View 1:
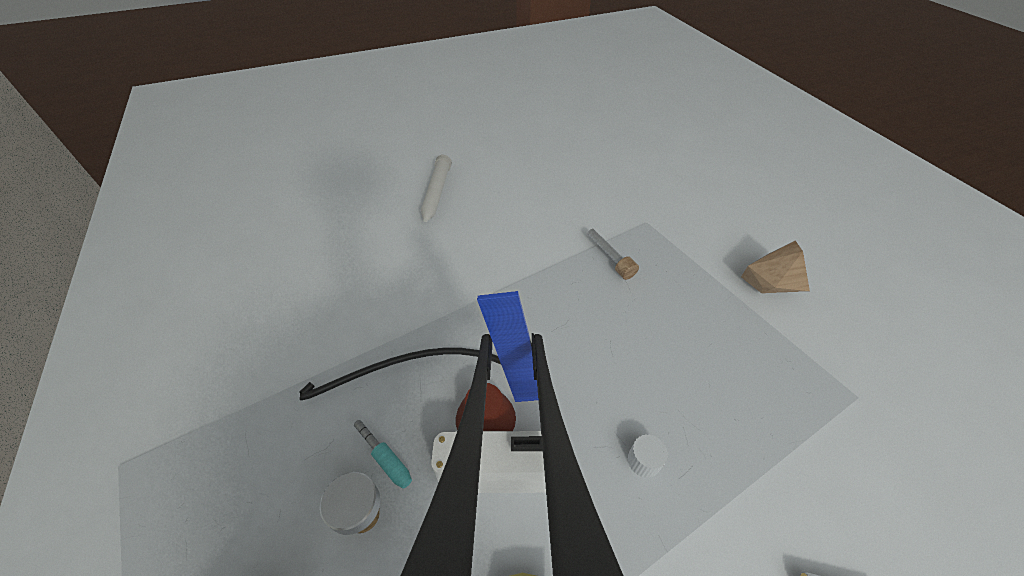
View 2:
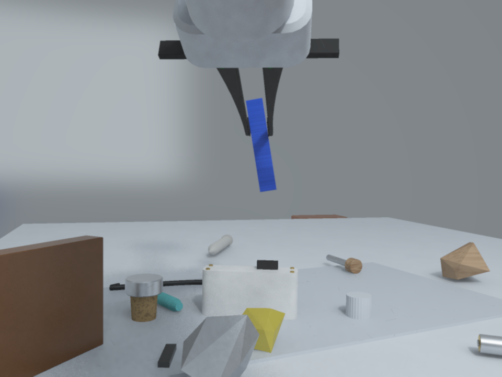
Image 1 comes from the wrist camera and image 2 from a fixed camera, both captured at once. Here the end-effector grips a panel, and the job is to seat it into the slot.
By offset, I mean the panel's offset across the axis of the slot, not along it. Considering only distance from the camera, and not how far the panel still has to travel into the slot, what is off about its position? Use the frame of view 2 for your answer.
It is too close to the camera
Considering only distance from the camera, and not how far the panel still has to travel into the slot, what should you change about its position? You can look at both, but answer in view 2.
Move it farther from the camera
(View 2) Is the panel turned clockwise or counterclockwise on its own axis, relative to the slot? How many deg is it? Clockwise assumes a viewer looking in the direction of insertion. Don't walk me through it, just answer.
0.5° clockwise
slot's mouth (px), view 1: [526, 441]
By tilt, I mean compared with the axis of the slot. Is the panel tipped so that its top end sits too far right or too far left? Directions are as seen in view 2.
left
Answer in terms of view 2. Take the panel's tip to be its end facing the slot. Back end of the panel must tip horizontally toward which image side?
Right
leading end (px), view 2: [268, 190]
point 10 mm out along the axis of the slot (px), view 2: [267, 250]
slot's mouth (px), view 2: [267, 260]
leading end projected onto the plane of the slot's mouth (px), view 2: [267, 261]
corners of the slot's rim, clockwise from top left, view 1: [514, 439], [539, 439], [539, 443], [514, 443]
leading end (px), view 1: [530, 399]
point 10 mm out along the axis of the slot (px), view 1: [527, 435]
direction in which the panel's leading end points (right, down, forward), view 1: [0.17, 0.64, 0.75]
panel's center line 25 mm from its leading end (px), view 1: [523, 376]
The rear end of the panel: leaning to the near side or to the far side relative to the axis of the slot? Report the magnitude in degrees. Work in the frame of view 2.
0.4° to the far side
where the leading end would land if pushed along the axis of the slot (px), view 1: [526, 447]
